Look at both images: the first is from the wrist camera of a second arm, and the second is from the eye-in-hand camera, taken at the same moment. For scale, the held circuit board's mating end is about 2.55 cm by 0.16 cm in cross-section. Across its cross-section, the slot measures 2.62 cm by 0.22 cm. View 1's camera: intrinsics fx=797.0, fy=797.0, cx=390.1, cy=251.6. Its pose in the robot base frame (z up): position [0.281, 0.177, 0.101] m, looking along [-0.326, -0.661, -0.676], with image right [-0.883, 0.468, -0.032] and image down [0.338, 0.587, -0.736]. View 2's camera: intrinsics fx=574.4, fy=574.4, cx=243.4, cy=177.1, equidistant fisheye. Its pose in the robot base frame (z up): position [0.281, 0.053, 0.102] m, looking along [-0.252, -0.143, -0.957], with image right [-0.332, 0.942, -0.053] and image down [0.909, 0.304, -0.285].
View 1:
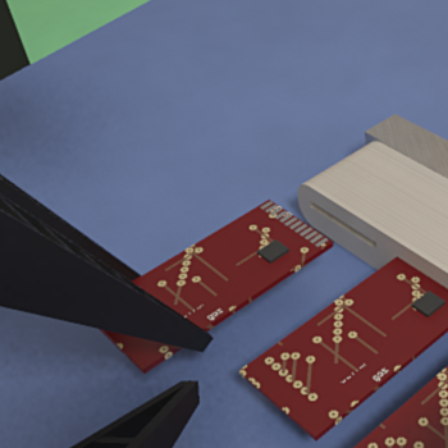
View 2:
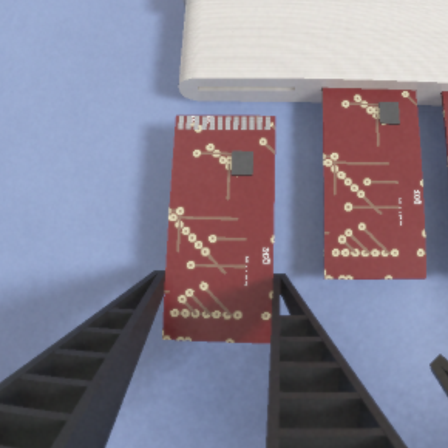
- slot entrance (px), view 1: (342, 224)
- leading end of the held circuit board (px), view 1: (300, 221)
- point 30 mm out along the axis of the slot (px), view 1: (254, 282)
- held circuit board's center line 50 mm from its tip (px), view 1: (136, 326)
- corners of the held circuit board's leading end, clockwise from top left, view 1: (269, 198), (333, 241), (334, 246), (270, 203)
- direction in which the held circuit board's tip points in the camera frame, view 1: [0.70, -0.50, 0.51]
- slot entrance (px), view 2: (246, 88)
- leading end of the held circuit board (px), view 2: (225, 116)
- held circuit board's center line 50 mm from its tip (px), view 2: (217, 315)
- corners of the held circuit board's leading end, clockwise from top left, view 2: (175, 114), (275, 115), (275, 117), (176, 117)
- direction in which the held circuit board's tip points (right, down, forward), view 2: [0.03, -0.96, 0.28]
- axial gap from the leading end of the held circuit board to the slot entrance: 9.9 mm
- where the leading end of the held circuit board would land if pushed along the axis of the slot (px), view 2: (227, 81)
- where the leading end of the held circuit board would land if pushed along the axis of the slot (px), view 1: (328, 204)
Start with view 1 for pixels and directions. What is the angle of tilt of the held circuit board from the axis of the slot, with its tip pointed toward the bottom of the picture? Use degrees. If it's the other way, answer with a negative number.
0.0
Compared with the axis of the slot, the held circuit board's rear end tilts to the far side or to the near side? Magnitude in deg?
0.0°
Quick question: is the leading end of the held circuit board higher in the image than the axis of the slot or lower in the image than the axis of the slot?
higher
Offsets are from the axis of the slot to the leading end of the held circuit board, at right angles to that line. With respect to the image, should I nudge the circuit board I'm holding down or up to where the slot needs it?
down
